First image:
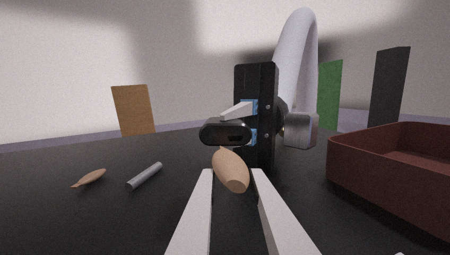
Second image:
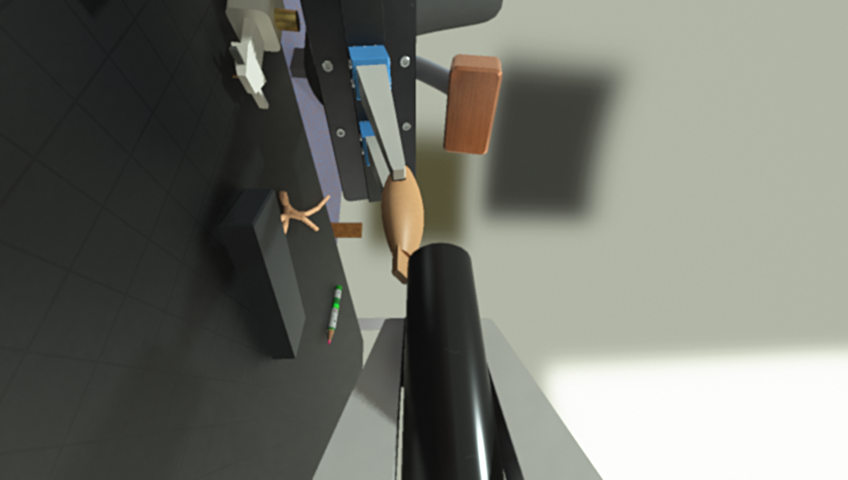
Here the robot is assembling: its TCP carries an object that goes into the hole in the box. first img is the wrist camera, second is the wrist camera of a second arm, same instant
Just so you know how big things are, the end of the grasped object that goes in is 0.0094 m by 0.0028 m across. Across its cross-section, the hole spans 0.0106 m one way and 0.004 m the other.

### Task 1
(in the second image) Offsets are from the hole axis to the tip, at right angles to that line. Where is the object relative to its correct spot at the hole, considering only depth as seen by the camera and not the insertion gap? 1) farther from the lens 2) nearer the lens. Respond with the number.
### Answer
1

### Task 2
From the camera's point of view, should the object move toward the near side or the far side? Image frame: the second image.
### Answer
Toward the near side.

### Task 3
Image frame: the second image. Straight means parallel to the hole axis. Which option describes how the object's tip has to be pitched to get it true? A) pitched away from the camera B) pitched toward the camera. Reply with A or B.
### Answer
B

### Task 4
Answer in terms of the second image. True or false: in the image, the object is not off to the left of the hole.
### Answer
False

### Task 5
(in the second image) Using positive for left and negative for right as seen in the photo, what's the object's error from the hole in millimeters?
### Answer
+8 mm

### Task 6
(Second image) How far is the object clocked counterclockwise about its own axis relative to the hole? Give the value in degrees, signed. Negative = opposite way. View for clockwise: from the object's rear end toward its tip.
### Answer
-26.8

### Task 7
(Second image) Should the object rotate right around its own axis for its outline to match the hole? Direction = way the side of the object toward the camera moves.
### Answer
Yes

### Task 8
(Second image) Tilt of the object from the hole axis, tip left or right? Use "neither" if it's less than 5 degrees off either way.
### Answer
neither
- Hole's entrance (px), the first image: (235, 138)
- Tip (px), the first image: (225, 150)
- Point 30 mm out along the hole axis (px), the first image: (240, 151)
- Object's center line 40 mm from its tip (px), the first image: (233, 177)
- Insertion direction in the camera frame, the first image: [-0.03, -0.15, 0.99]
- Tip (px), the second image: (401, 278)
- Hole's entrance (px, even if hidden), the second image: (429, 268)
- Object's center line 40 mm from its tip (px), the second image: (403, 185)
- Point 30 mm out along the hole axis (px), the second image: (427, 196)
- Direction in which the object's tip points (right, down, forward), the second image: [0.03, 0.78, -0.62]
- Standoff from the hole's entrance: 2 mm
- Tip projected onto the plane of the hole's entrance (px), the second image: (401, 283)
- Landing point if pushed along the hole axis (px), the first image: (224, 149)

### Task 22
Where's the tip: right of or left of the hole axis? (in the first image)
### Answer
Left

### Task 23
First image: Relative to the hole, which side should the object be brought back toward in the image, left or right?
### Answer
Right
